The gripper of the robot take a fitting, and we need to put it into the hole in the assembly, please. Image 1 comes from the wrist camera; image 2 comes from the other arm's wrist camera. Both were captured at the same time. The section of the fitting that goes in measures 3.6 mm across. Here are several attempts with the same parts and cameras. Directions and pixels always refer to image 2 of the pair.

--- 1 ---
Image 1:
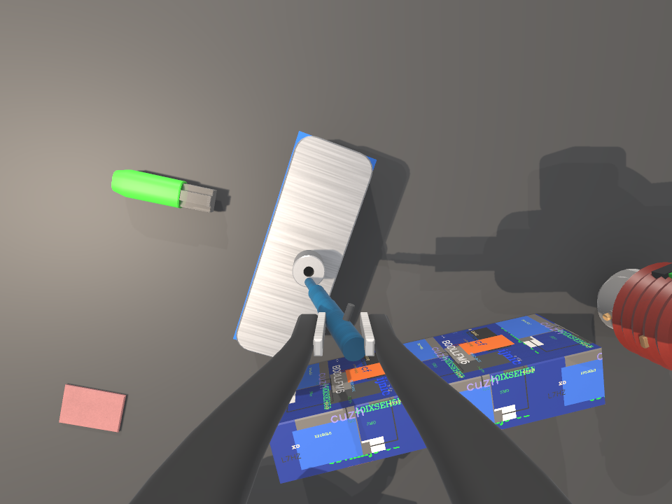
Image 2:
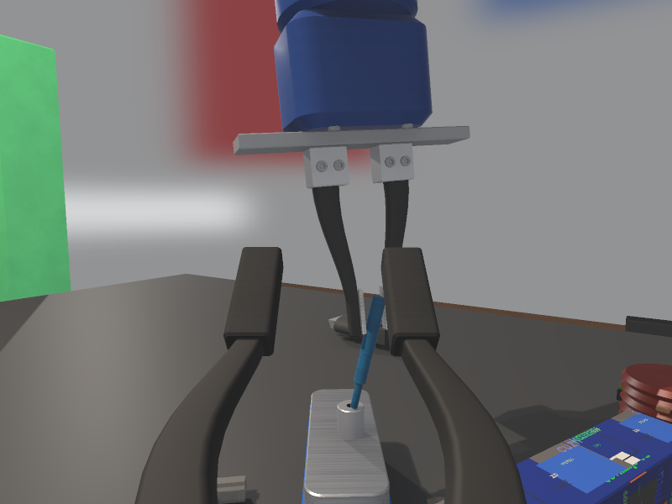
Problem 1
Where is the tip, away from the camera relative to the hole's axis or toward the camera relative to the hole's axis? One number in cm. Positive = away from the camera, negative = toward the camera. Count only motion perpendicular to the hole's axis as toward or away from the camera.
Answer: -0.4
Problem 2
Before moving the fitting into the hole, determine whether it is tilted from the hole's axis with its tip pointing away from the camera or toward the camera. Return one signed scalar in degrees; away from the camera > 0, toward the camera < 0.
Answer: -0.7
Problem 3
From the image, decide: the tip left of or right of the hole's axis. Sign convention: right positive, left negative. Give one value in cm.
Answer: 0.1
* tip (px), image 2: [353, 407]
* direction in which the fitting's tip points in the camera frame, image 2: [-0.22, 0.97, 0.10]

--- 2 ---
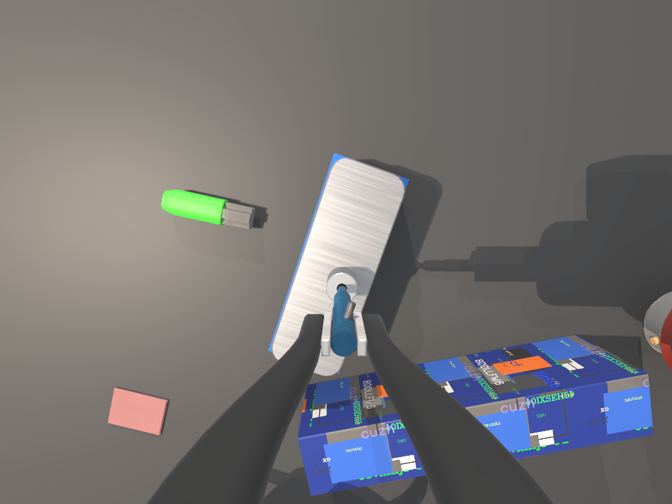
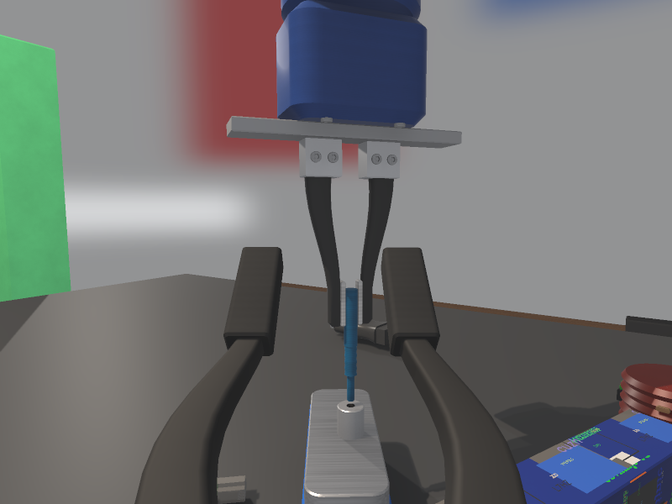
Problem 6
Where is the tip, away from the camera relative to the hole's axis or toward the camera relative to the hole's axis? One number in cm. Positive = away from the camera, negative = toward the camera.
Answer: 0.0
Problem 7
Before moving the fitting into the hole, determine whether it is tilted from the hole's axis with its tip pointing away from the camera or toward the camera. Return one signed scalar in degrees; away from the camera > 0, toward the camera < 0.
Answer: 0.0
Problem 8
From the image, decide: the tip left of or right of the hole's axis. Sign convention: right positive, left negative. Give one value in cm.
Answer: 0.0
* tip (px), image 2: [350, 400]
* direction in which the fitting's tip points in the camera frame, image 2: [0.00, 0.99, 0.10]

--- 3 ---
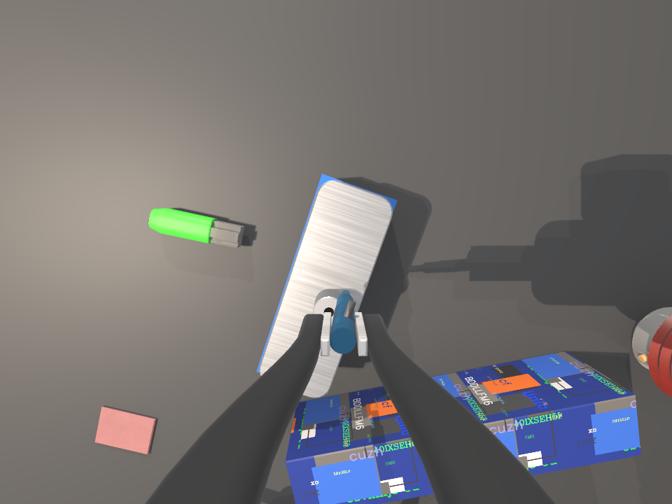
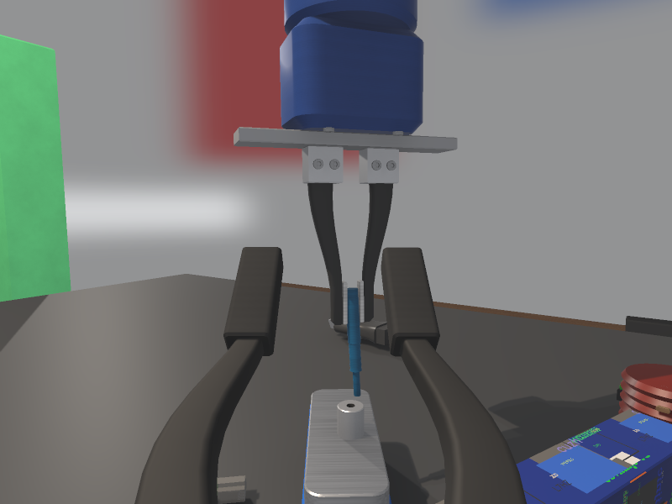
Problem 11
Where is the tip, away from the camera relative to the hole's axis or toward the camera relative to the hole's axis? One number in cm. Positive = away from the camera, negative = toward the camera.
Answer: 1.0
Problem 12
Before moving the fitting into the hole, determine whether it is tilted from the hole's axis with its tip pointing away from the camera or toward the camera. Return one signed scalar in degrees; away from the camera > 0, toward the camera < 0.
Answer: -1.2
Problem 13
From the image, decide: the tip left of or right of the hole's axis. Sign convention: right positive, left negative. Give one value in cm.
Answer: 0.3
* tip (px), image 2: [357, 395]
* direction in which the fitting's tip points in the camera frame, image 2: [0.06, 1.00, 0.08]
